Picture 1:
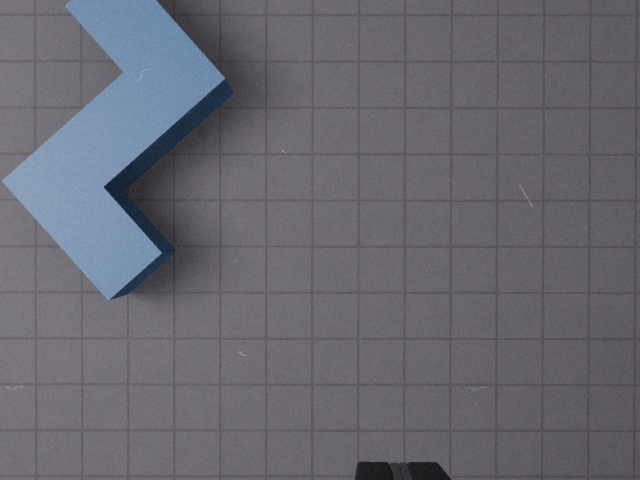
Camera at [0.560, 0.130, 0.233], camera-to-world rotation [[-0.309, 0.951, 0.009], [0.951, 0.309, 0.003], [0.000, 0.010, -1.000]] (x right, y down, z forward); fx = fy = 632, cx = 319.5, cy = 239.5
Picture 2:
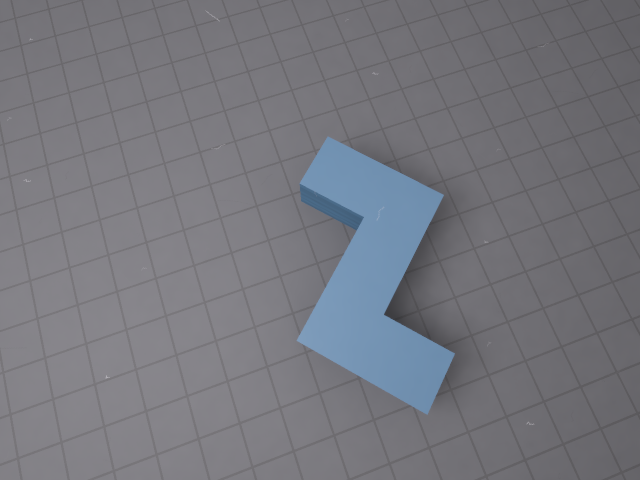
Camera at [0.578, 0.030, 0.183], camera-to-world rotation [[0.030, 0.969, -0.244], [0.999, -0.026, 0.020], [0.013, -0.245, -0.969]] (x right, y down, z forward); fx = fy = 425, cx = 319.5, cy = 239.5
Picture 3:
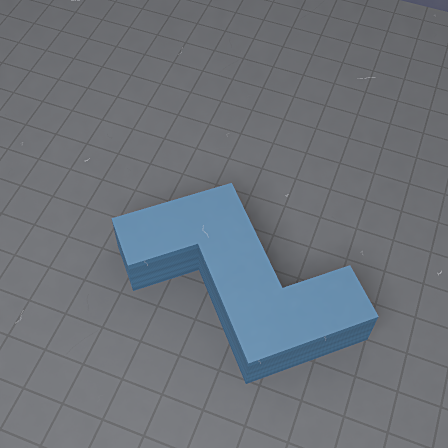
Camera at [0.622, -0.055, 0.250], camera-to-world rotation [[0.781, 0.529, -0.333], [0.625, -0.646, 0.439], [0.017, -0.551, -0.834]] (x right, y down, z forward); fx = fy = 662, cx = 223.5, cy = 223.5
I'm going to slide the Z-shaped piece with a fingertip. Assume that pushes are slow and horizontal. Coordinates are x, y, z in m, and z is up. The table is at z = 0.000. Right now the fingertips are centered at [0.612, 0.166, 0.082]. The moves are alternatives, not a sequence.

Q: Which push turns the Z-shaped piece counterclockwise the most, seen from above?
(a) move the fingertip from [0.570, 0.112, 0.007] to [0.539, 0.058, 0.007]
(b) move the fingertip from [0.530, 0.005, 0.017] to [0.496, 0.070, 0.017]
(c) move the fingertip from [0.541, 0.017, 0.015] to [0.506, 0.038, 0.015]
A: (a)

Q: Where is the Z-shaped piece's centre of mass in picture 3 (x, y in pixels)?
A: [238, 278]

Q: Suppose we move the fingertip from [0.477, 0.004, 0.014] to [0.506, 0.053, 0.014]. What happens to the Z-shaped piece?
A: It slides, and turns clockwise by about 20° (seen from above).

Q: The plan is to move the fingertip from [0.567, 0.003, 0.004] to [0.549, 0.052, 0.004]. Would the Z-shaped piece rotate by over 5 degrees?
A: Yes

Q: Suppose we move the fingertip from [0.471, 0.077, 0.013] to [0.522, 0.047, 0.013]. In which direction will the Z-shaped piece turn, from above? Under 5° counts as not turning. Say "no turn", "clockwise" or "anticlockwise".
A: anticlockwise
